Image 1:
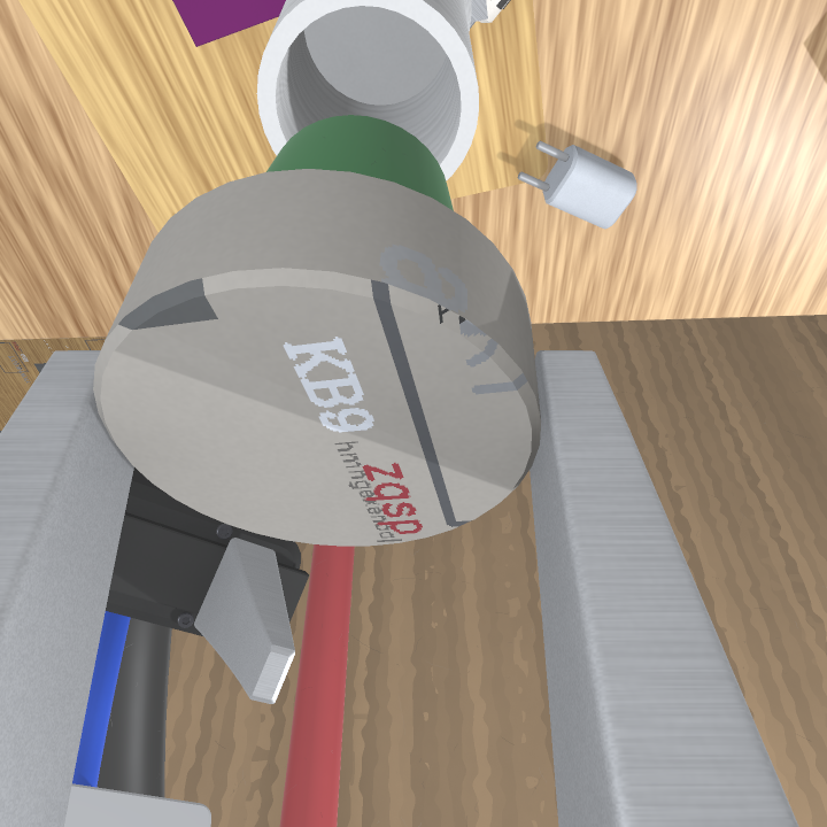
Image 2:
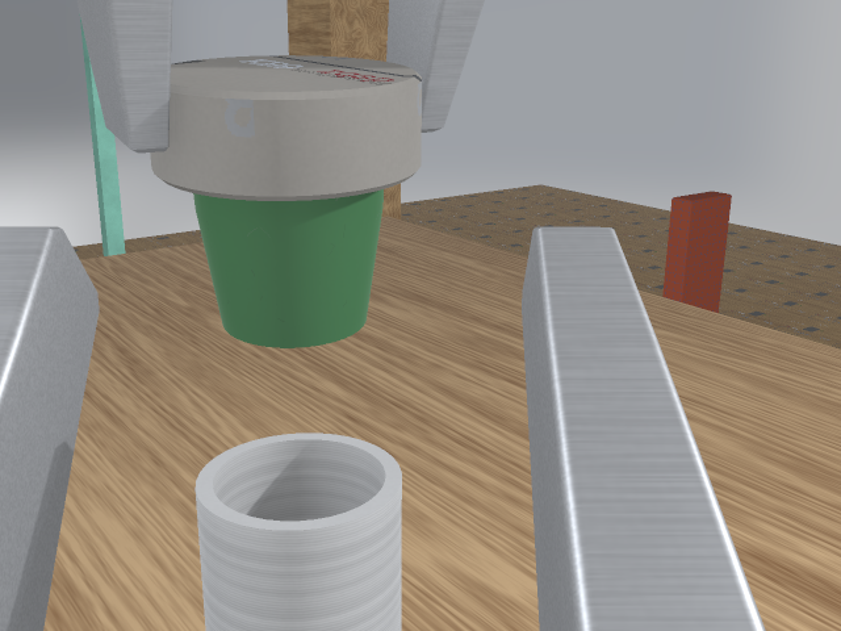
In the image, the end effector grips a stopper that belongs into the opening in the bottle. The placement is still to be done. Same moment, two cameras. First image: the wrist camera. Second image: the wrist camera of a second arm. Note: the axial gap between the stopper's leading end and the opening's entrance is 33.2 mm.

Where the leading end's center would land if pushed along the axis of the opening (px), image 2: (300, 476)

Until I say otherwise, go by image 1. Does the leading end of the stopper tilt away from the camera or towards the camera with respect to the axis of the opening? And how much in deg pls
Towards, 4 degrees
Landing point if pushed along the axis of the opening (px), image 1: (369, 110)
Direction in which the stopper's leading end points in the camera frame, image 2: [-0.01, 0.92, 0.38]
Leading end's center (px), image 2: (295, 318)
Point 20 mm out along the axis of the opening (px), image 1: (363, 161)
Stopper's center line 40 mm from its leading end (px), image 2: (286, 104)
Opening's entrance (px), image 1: (368, 110)
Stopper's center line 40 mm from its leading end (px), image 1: (327, 408)
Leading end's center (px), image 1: (359, 202)
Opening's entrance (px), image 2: (300, 476)
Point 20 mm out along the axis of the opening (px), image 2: (296, 383)
